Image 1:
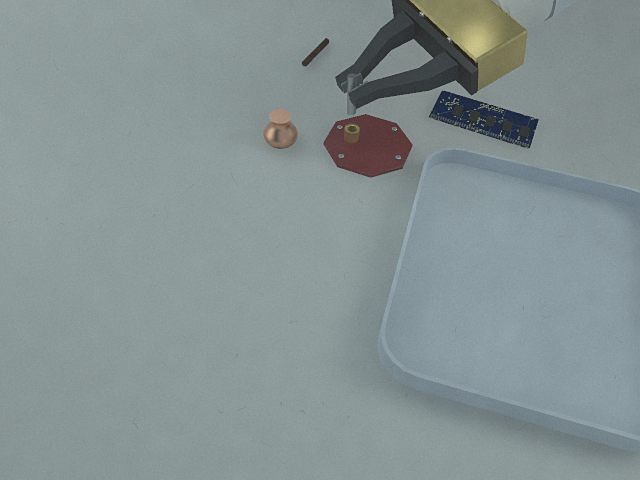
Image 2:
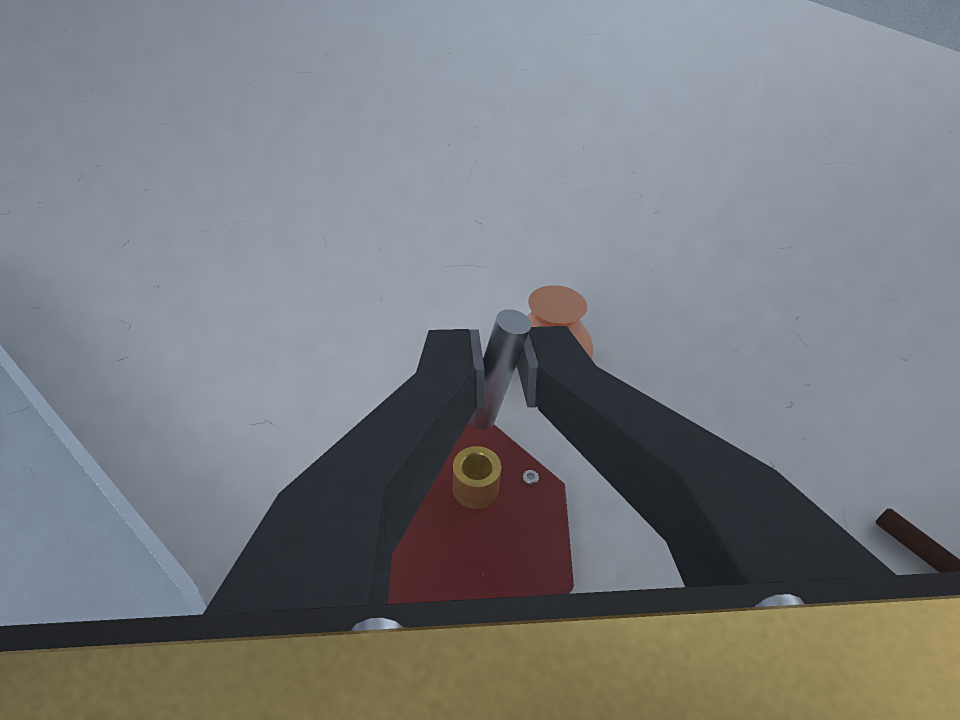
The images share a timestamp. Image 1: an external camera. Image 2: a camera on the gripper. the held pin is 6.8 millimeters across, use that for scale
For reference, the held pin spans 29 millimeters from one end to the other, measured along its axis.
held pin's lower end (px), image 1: (351, 112)
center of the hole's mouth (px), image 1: (352, 128)
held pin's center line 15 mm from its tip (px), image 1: (351, 94)
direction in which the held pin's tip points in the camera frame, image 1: [0.01, 0.73, 0.68]
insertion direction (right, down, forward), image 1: [-0.06, 0.61, 0.79]
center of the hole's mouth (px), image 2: (477, 466)
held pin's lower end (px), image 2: (480, 417)
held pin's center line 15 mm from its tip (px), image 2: (495, 372)
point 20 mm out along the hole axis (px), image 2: (480, 412)
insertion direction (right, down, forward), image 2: [-0.04, 0.71, 0.71]
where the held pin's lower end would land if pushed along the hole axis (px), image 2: (477, 459)
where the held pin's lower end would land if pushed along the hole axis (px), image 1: (349, 129)

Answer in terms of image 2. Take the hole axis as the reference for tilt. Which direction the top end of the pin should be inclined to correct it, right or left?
It should be inclined to the left.

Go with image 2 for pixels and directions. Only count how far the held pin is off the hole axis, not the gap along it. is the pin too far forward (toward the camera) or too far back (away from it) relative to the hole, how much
too far back, 2.0 mm

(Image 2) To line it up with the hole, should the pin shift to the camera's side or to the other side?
the camera's side
